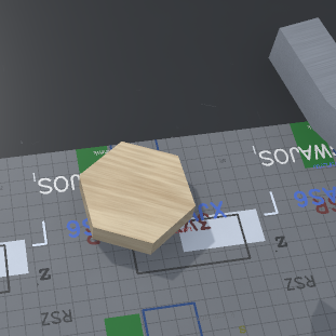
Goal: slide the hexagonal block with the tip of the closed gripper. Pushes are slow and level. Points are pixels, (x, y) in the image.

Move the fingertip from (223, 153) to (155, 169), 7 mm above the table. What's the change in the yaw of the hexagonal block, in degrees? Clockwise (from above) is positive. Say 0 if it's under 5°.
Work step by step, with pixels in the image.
In the image, it goes mostly left.
The center of mass is at (135, 196).
The push's line passes above the center of mass.
Pushing left, above the center of mass, turns it counterclockwise.
Answer: -18
